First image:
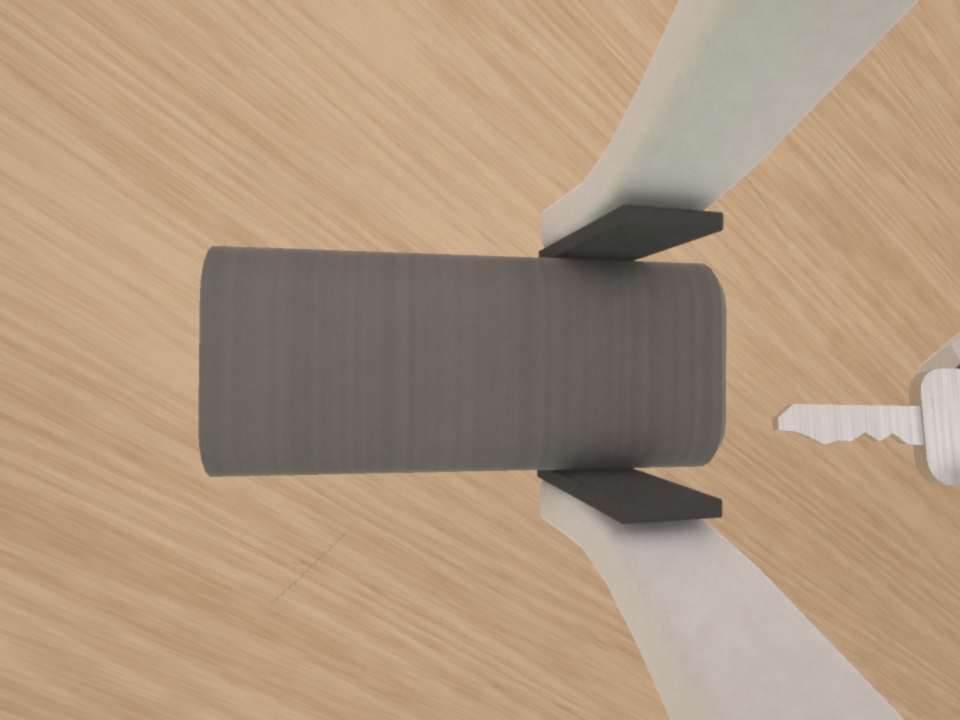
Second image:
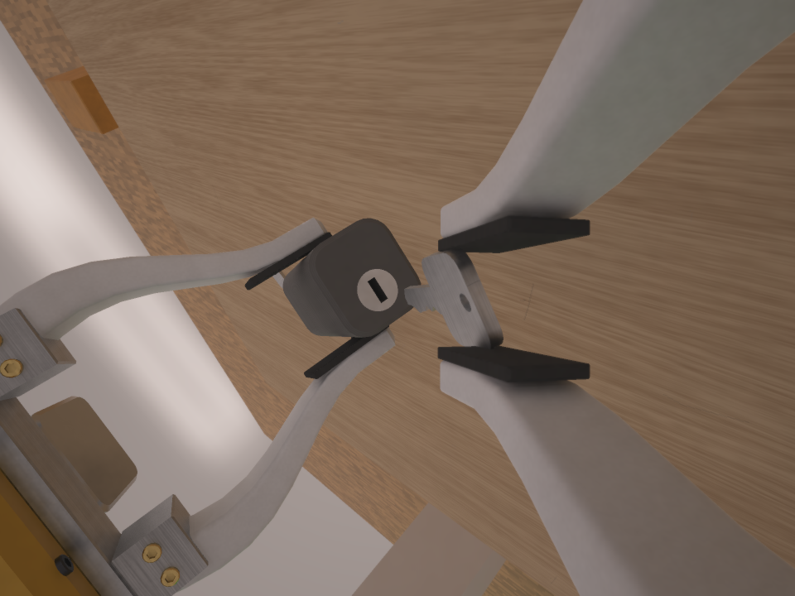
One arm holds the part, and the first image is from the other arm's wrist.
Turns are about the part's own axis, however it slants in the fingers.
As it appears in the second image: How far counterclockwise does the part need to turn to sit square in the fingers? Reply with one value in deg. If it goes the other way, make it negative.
-26
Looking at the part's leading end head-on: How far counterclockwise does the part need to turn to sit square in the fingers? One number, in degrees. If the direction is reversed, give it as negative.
26
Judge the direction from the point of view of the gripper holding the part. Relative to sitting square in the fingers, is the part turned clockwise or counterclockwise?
counterclockwise
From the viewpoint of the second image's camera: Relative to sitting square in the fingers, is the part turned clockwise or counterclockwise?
counterclockwise
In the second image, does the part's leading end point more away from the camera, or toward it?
away
